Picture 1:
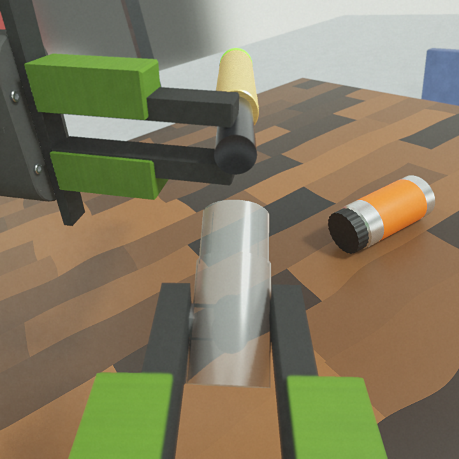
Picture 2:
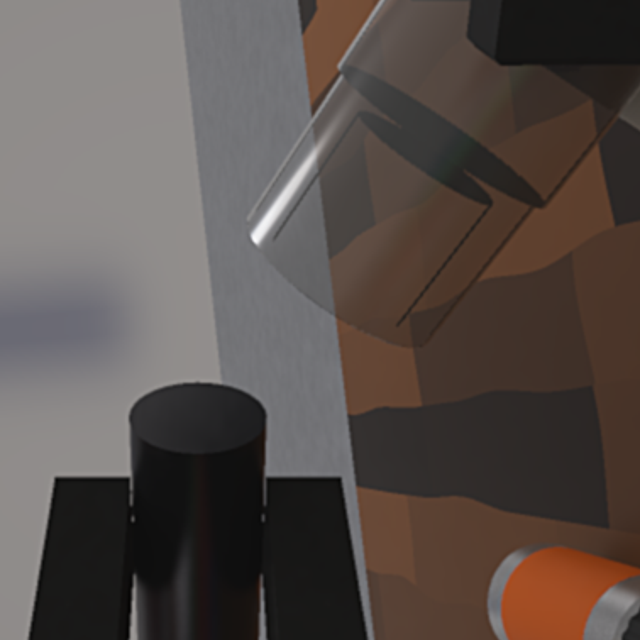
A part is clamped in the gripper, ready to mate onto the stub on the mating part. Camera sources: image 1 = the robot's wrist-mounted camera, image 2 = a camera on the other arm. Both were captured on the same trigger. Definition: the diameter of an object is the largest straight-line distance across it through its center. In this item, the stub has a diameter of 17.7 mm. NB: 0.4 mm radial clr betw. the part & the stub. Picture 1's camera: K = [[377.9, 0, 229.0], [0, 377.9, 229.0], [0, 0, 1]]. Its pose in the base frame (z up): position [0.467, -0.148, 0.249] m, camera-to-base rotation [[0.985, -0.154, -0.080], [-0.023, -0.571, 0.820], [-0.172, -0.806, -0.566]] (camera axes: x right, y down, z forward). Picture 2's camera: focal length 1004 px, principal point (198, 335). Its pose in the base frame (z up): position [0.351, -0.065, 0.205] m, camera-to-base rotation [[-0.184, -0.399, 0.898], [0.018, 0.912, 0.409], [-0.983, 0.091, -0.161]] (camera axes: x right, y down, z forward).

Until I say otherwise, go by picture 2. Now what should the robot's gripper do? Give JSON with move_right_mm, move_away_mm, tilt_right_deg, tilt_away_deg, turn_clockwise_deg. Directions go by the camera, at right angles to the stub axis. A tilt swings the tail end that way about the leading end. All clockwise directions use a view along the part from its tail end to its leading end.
{"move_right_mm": -16.8, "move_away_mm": -1.8, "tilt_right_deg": -31, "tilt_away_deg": -1, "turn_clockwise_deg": 0}
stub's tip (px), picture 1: (235, 155)
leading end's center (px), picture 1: (235, 214)
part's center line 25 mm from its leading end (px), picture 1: (233, 275)
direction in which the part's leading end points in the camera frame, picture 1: [0.05, -0.92, 0.40]
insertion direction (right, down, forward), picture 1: [0.01, -0.58, 0.81]
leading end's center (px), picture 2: (338, 277)
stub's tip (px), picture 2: (197, 415)
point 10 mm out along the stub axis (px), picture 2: (197, 345)
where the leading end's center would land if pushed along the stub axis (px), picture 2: (329, 413)
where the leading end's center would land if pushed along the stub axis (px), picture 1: (235, 191)
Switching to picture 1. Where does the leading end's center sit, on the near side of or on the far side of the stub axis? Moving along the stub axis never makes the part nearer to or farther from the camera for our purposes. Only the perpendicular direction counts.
far side
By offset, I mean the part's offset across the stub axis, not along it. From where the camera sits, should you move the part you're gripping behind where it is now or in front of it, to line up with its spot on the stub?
In front
